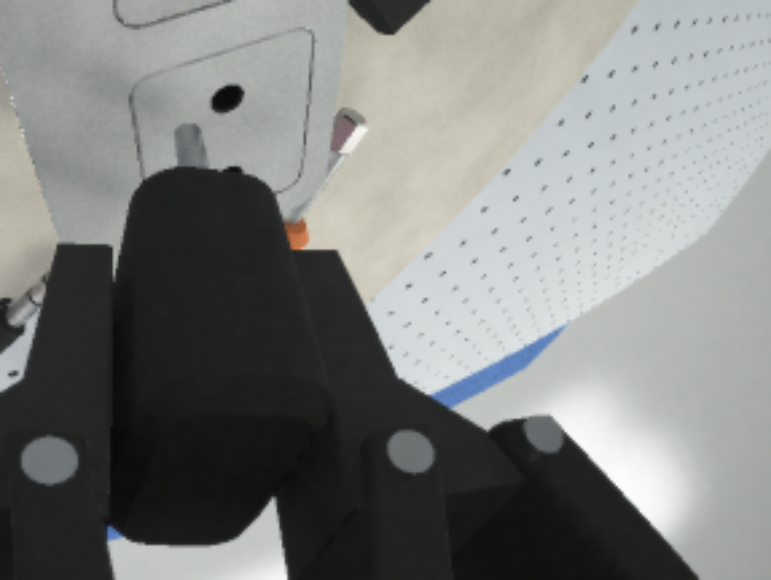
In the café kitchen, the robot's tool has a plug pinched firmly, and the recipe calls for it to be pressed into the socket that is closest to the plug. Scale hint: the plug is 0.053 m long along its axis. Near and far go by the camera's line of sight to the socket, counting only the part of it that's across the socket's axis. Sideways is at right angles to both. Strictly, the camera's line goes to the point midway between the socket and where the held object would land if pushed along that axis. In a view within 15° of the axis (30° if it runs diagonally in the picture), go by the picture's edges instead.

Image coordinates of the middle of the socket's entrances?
[228, 141]

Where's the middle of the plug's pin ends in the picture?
[175, 184]

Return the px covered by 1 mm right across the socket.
6.0

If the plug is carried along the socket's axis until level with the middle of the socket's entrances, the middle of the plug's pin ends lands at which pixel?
[164, 163]

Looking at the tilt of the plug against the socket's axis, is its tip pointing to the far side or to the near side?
far side

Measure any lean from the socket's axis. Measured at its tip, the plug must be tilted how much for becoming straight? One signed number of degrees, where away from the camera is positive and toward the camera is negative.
-18°

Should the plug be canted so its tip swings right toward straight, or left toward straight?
Left

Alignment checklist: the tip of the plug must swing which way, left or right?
left

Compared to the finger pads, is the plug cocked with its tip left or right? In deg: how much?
0 degrees

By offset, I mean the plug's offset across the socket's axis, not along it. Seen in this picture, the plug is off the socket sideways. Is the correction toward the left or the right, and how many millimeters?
Toward the right, 10.8 mm

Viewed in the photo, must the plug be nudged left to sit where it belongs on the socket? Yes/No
No

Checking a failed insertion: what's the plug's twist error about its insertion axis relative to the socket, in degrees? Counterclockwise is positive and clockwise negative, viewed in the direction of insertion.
-18°

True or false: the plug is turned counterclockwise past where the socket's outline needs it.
False
